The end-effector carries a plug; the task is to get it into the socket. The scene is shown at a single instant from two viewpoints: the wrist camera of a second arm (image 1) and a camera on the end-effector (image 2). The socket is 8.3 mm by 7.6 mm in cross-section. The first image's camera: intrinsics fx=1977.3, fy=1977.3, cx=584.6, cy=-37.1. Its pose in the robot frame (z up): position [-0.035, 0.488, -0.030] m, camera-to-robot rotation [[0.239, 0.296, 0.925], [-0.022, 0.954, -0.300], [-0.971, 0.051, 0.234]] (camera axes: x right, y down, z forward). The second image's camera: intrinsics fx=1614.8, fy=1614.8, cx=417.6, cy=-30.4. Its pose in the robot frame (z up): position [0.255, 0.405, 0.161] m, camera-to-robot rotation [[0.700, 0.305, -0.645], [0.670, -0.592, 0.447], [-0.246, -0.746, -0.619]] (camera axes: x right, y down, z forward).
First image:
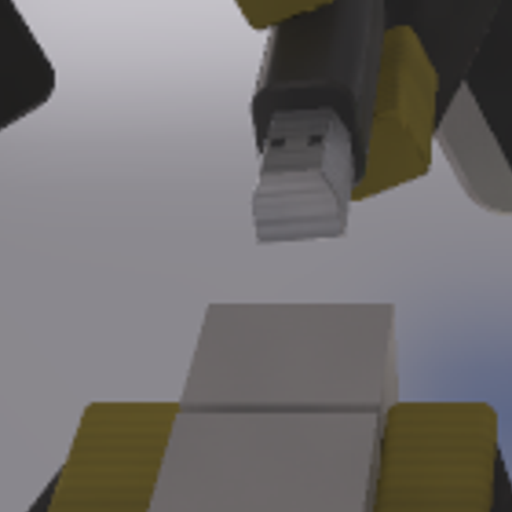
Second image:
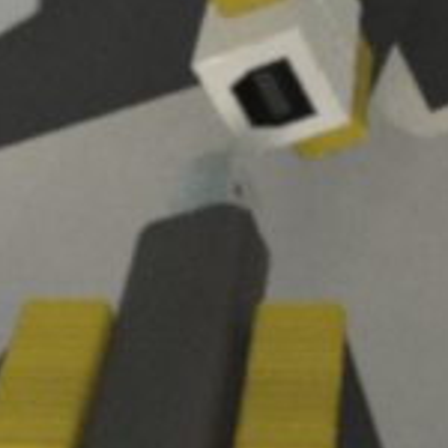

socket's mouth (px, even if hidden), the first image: [307, 372]
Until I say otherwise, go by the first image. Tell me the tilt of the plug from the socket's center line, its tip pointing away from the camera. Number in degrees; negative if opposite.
-1
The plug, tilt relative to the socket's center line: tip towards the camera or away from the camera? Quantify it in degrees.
1° towards
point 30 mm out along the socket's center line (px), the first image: [347, 177]
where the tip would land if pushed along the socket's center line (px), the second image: [239, 81]
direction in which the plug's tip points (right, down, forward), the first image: [0.03, 0.42, -0.91]
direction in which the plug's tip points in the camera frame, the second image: [0.01, -0.45, 0.89]
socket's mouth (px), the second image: [271, 96]
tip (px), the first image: [295, 208]
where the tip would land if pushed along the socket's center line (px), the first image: [262, 345]
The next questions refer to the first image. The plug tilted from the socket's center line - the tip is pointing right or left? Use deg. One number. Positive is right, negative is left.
2
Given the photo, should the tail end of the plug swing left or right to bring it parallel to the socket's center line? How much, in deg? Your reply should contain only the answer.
2° right
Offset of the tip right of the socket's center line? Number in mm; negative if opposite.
-4
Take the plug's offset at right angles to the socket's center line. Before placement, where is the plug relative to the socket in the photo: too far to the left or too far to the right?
It's too far to the left.
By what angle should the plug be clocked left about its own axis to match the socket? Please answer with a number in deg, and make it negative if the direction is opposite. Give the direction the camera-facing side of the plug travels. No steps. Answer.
-4
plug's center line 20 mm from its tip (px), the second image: [194, 296]
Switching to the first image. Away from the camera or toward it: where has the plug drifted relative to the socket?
Toward it
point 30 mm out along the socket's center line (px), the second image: [245, 252]
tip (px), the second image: [218, 181]
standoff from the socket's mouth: 20 mm
